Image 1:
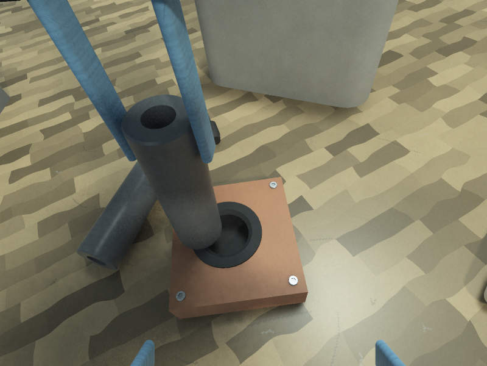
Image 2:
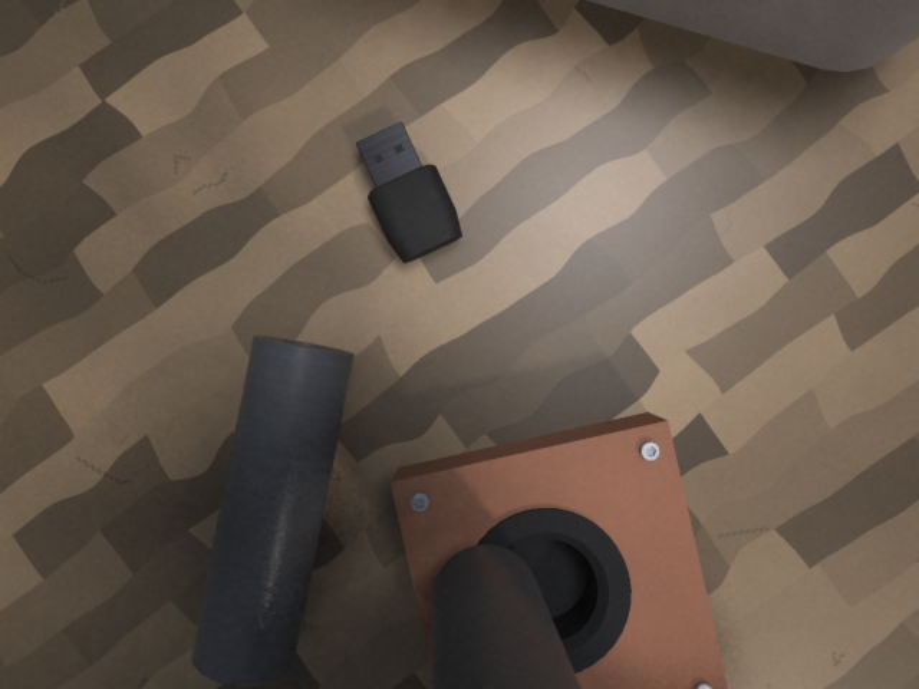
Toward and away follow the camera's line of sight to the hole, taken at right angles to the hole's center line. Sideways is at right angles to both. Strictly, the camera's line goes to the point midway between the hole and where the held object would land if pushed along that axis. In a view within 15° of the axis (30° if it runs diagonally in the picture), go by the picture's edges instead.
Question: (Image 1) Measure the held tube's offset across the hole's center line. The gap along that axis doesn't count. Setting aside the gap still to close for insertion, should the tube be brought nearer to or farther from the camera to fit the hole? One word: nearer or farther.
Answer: nearer

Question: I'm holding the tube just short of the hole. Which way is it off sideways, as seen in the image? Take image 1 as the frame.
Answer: Left.

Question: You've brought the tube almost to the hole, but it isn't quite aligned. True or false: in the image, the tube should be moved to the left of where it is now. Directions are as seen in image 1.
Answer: False

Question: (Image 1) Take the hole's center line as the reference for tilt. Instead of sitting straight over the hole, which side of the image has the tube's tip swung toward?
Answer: Left

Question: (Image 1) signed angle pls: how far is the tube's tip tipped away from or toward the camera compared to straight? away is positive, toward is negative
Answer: +1.5°

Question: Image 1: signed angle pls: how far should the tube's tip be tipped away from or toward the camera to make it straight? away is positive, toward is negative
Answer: -1.5°

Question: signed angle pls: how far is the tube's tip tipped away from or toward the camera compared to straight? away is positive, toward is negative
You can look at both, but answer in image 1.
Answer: +1.5°
